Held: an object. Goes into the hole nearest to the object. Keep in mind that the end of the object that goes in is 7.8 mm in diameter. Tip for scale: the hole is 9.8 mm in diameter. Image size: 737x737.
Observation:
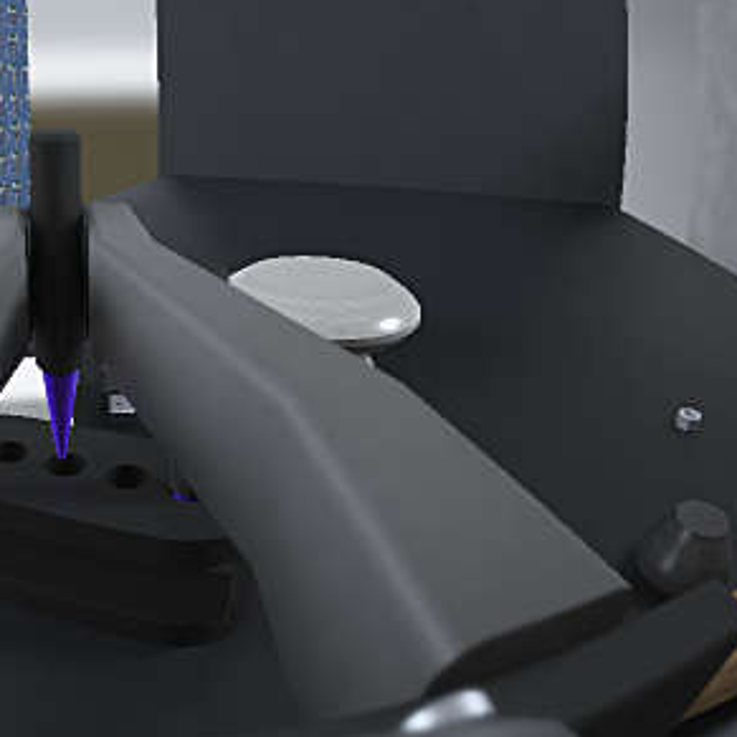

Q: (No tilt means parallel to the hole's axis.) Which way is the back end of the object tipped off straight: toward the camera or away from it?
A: The back end is tipped toward the camera.
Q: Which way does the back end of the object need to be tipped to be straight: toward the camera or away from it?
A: The back end needs to be tipped away from the camera.
